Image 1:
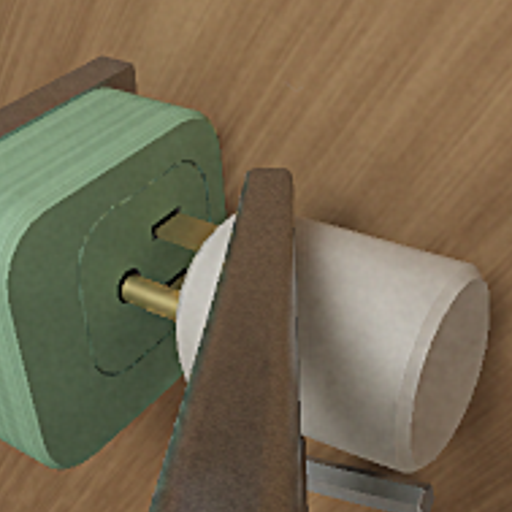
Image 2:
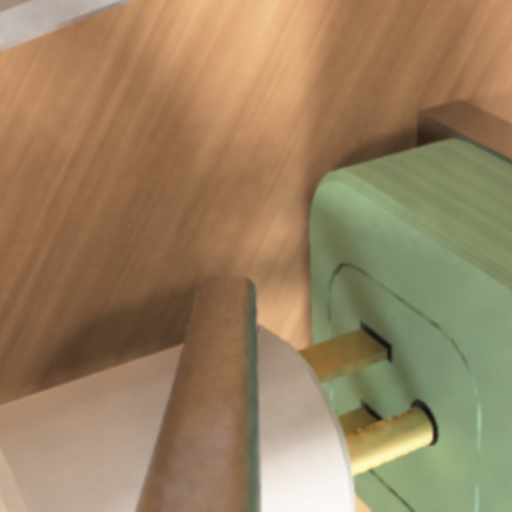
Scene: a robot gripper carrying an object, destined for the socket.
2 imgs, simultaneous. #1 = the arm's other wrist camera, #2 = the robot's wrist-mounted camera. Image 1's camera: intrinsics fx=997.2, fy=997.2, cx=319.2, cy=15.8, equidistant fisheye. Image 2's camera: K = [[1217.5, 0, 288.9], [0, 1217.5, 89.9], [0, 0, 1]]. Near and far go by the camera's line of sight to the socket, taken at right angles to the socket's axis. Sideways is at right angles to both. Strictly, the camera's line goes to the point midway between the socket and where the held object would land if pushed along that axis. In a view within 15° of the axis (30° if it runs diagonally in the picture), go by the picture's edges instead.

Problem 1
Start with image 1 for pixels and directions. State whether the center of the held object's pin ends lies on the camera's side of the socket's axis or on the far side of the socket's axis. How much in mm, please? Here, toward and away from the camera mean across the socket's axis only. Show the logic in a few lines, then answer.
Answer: Image 1: tip at [151, 269], socket at [151, 268]
Image 2: tip at [397, 401], socket at [397, 400]
Let g be the gap along the axis, d the offset away from image 1's camera, and s the offset downward in image 1
s ≈ 0.2 mm
In image 1 it looks 0.0 mm out along the axis: 0.82 g + 0.57 d = 0.0
In image 2 it looks 0.2 mm across the axis (down is positive): -0.99 d - 0.11 s = 0.2
Solving: g = 0.2 mm, d = -0.2 mm
So: 0.2 mm to the camera's side
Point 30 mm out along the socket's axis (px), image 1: [303, 323]
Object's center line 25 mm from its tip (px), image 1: [276, 315]
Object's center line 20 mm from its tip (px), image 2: [267, 453]
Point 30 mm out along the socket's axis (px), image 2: [196, 479]
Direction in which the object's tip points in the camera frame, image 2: [0.86, -0.20, 0.47]
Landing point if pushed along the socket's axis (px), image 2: [398, 401]
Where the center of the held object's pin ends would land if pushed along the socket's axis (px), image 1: [150, 269]
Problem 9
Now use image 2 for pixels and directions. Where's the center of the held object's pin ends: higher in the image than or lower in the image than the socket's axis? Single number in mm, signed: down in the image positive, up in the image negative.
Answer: 0.2
